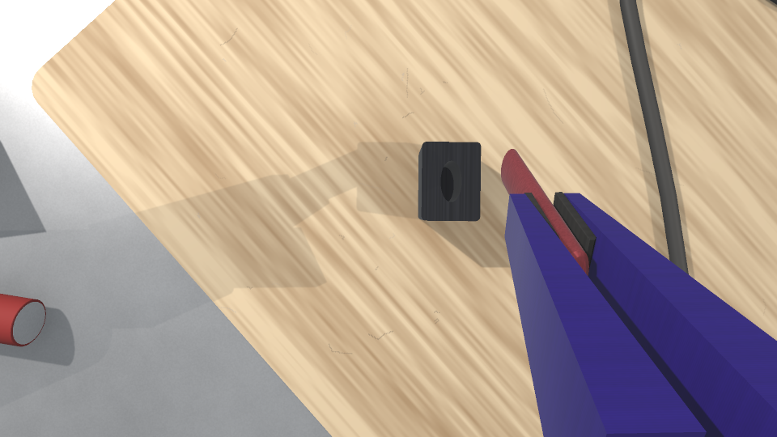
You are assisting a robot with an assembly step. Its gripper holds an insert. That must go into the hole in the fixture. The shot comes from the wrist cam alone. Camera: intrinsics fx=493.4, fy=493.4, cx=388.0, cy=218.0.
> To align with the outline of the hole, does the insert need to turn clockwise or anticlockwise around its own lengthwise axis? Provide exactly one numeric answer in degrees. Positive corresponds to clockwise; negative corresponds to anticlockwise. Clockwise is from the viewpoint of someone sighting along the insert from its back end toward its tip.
1
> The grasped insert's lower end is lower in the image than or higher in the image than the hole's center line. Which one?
Higher
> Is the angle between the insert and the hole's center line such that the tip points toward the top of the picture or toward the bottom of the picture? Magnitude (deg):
28° up
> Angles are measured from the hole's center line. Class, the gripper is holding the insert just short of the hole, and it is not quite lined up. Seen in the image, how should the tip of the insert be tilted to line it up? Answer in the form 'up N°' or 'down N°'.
down 28°
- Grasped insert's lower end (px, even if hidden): (509, 167)
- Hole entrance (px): (451, 181)
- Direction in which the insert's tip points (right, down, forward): [-0.01, -0.48, 0.88]
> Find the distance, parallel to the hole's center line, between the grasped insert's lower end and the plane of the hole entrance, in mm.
Can't tell exactly from nearly end-on: about 11 to 30 mm. A side view would help.
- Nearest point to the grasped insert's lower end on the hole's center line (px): (459, 176)
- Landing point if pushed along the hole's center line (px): (495, 173)
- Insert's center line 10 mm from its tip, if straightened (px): (517, 163)
